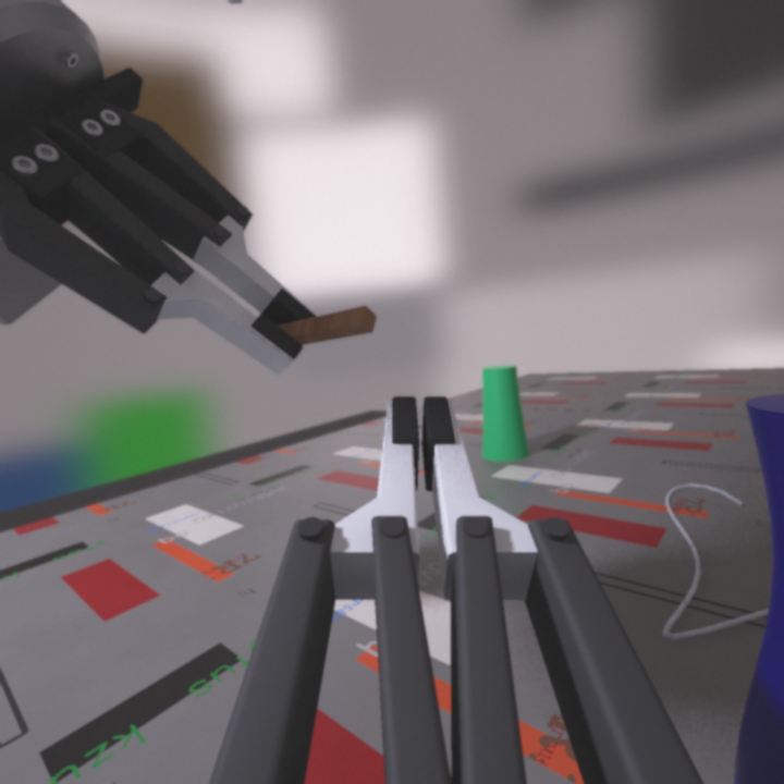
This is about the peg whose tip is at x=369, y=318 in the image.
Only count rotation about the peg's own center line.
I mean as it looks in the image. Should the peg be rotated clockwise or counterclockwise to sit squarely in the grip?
clockwise
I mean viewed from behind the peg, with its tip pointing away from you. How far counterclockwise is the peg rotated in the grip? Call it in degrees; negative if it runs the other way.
-18
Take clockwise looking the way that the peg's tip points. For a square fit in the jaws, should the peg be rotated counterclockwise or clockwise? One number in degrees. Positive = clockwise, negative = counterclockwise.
-18
